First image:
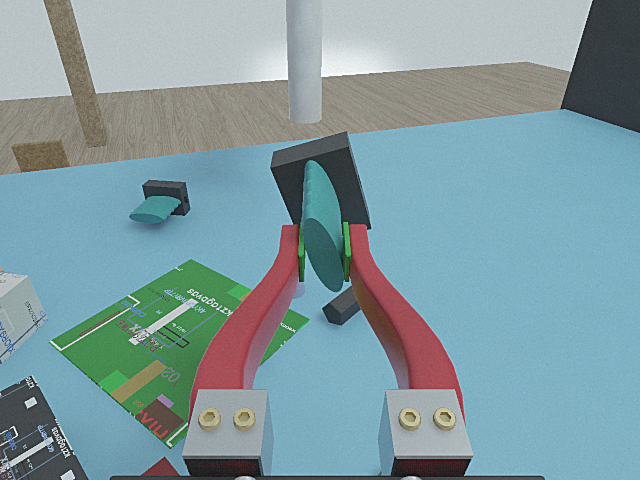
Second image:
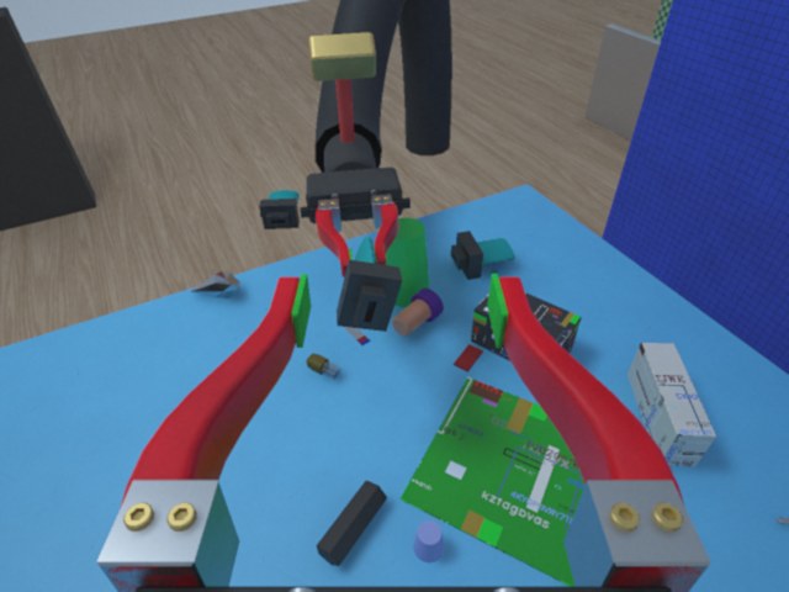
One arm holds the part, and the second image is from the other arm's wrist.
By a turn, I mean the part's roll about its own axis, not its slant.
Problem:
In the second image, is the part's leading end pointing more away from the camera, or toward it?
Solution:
Toward
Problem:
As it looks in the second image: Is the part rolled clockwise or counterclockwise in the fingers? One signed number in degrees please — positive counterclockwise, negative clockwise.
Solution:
-17
